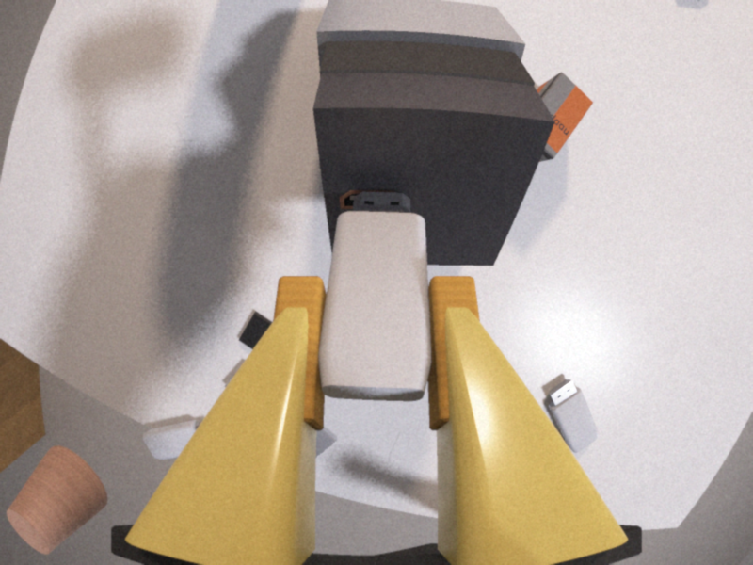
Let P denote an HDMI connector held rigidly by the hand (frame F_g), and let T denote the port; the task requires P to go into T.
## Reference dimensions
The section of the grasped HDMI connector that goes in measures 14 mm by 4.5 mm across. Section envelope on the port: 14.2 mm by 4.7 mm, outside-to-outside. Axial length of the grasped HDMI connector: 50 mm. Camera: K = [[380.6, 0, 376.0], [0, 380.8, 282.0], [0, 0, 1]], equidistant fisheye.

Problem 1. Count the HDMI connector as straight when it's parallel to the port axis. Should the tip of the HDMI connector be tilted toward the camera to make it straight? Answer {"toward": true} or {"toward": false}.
{"toward": true}

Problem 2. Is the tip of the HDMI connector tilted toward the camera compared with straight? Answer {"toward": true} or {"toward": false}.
{"toward": false}

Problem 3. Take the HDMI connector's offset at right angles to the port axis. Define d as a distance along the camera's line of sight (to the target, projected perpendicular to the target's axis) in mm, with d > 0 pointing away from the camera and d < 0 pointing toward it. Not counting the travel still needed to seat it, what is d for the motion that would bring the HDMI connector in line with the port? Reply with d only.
2.5

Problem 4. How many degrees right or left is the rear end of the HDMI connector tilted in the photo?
2° left.

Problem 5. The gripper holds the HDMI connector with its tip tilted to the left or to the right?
The tip is tilted to the right.

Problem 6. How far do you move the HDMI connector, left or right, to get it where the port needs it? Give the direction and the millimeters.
2.7 mm left
